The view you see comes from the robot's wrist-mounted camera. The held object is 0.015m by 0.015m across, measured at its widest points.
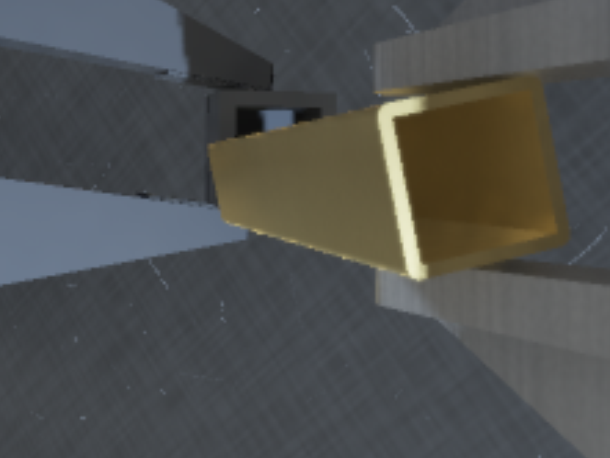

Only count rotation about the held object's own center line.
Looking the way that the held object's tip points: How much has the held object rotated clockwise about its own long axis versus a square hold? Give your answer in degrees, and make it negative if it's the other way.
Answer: -11
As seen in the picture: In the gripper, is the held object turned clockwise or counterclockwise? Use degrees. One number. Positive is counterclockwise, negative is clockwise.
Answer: +11
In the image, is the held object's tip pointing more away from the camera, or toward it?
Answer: away
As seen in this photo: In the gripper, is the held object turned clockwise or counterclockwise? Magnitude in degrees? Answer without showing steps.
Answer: 11° counterclockwise
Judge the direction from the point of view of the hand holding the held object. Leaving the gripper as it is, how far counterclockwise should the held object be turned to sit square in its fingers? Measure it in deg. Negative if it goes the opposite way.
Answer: -11
